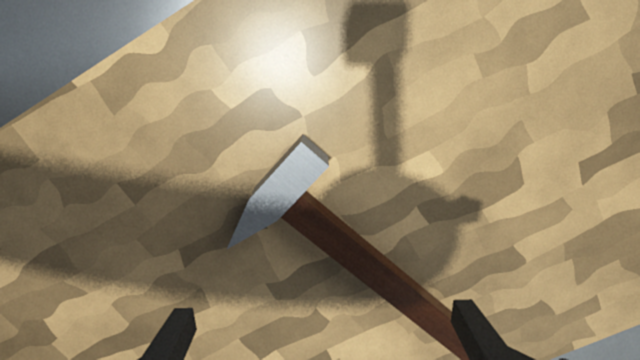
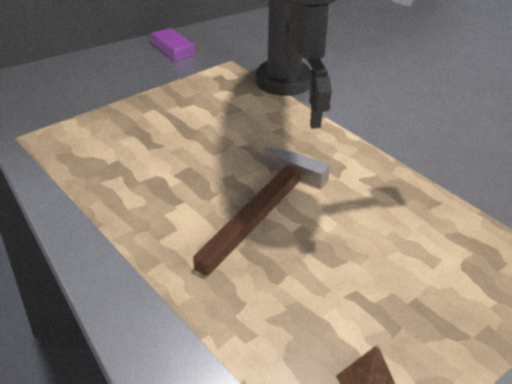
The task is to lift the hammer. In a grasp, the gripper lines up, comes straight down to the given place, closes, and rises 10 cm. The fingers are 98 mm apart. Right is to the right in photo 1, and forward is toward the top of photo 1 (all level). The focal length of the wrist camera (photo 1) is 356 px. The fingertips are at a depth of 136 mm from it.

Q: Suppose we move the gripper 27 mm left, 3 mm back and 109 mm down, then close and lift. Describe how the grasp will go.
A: It's held firmly, and lifts cleanly.
